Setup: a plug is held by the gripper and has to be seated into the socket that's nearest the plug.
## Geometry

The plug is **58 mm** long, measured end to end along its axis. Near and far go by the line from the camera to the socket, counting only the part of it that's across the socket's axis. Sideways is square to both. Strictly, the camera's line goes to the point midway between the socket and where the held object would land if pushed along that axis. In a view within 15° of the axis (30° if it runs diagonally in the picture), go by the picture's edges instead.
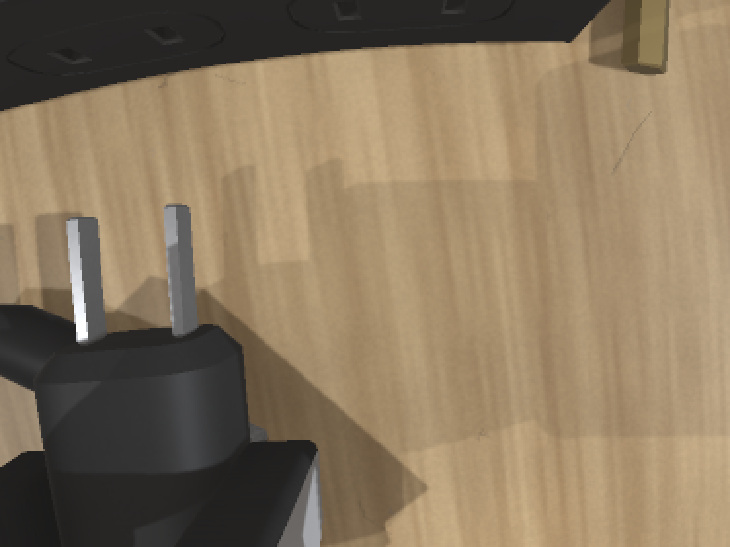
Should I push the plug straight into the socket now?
No. Swing the plug's tail end 2° right, pivoting on its leading end. Then guide it straight in.
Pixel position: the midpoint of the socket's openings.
[116, 45]
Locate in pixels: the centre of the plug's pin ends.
[128, 210]
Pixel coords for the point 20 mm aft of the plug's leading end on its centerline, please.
[141, 368]
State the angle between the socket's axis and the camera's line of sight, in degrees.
74
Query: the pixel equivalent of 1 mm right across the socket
8.1
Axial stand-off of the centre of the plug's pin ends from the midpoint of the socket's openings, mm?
22 mm
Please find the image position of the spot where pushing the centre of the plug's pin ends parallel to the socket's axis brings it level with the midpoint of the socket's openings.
[116, 45]
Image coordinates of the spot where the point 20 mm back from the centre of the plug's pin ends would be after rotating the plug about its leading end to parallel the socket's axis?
[147, 367]
